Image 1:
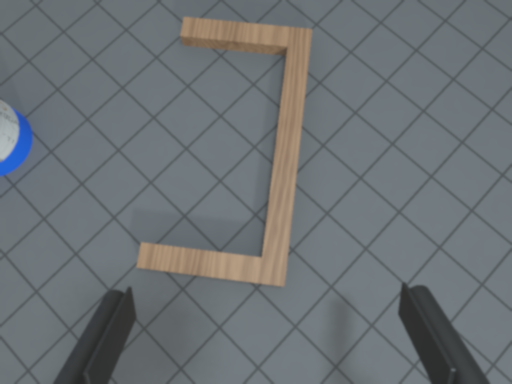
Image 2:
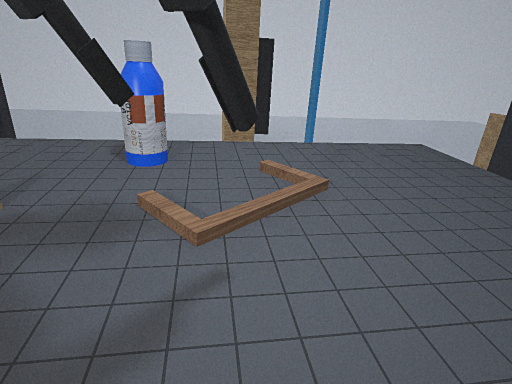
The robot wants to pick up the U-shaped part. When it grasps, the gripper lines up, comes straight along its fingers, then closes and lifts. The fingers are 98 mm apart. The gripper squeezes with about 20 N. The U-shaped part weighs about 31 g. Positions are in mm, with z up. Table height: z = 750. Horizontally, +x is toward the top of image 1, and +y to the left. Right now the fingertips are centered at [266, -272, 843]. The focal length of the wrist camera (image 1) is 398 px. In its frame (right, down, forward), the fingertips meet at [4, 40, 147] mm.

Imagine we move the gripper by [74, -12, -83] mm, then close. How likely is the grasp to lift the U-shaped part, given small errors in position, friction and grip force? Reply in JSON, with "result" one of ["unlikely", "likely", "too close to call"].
{"result": "likely"}

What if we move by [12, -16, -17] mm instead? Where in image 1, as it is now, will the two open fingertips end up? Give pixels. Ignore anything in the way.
[186, 270] and [421, 266]

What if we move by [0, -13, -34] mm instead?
[186, 298] and [403, 295]

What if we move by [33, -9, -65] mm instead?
[193, 233] and [372, 230]

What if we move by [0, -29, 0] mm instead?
[212, 302] and [479, 298]
